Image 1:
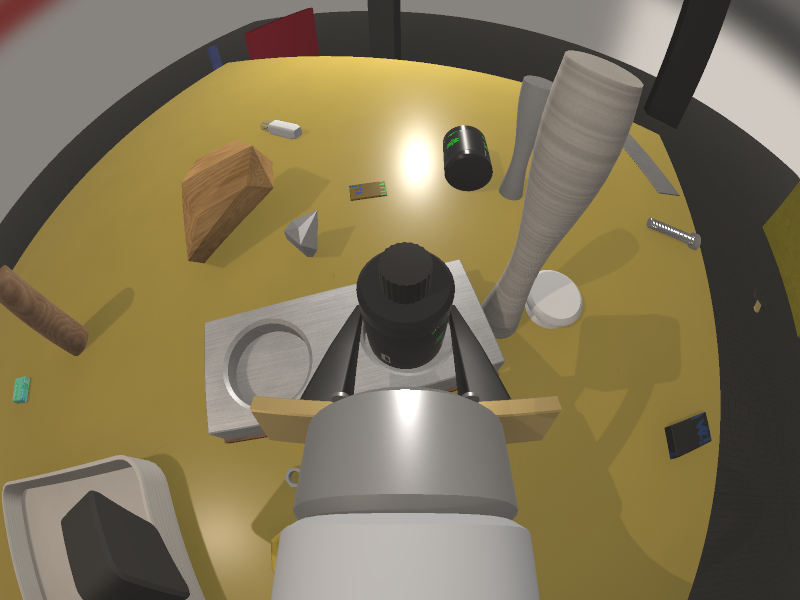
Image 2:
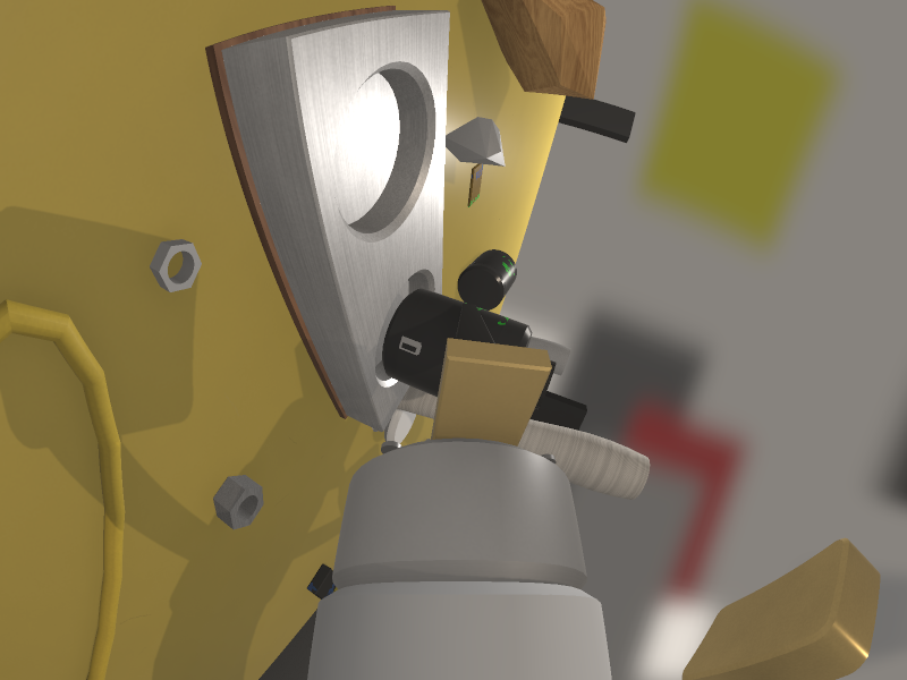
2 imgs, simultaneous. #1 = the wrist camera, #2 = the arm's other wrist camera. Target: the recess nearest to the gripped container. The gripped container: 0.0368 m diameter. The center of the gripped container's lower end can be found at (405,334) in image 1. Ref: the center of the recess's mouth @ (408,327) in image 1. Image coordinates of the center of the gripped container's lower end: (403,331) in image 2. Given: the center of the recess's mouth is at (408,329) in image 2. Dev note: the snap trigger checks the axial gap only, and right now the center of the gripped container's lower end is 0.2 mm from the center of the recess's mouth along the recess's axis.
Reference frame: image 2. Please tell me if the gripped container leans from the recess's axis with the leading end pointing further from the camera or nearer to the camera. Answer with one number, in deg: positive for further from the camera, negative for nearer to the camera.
0

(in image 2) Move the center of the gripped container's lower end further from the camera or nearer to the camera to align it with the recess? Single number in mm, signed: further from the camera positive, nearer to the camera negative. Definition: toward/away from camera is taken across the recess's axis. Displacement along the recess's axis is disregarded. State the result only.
4.1

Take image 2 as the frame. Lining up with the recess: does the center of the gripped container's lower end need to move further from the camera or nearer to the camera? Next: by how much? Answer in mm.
4.1 mm further

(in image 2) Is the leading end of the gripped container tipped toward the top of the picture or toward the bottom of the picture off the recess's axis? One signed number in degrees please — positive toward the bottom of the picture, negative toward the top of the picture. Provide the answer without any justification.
0

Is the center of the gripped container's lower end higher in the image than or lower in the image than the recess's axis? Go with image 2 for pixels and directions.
lower
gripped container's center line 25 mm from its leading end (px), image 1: (405,310)
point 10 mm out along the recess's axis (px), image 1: (409,318)
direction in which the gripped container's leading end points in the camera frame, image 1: [0.00, 0.51, 0.86]
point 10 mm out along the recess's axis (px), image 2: (430,337)
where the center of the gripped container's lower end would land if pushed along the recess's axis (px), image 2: (403,331)
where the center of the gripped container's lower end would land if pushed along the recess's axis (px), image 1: (405,334)
